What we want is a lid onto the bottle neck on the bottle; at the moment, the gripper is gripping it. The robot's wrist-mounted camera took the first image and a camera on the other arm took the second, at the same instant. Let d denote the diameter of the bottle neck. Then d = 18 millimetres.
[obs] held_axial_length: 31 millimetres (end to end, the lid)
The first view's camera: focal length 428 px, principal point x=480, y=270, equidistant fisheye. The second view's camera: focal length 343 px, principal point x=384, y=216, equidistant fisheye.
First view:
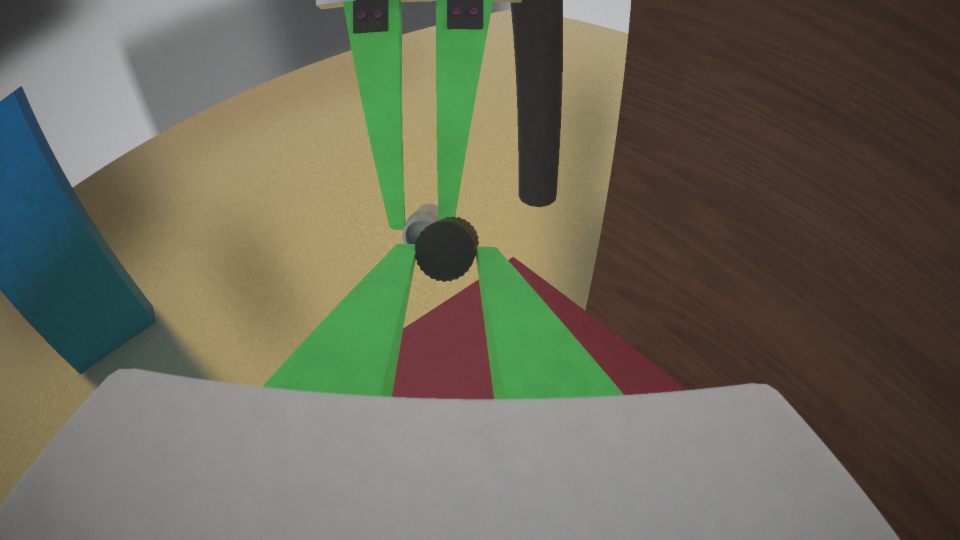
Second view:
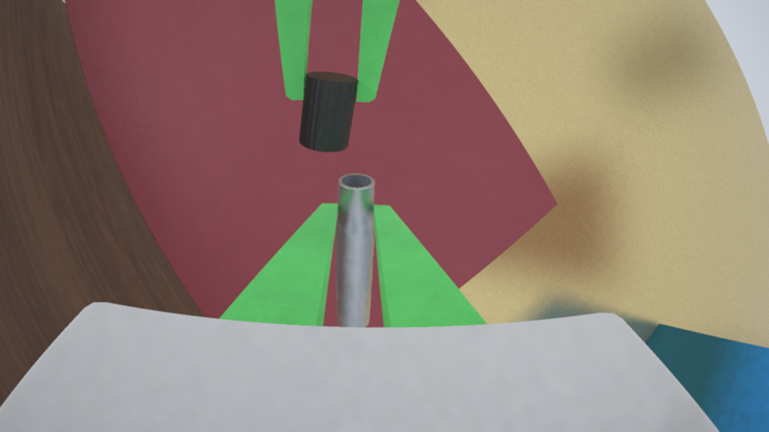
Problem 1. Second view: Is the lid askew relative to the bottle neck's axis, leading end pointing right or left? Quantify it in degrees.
Left, 7°
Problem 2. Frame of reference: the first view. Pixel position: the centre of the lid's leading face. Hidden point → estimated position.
x=453, y=242
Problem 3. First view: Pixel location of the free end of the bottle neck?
x=420, y=236
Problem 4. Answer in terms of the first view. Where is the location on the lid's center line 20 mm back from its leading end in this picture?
x=447, y=247
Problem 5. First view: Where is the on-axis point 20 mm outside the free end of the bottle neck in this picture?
x=417, y=241
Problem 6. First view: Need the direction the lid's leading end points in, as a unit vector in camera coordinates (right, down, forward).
[0.04, -0.18, 0.98]
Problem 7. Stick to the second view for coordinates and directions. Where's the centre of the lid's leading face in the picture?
x=323, y=142
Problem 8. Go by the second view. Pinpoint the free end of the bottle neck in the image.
x=356, y=180
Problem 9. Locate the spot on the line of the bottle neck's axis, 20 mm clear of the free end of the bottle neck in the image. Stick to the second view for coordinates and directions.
x=358, y=141
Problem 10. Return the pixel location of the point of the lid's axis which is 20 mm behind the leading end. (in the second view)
x=329, y=101
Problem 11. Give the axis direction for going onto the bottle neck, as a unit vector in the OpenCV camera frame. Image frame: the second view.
[-0.07, 0.86, 0.51]
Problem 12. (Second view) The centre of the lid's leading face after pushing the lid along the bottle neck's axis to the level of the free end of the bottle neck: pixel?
x=323, y=179
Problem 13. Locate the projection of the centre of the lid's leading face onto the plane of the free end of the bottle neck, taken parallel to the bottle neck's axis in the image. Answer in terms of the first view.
x=452, y=236
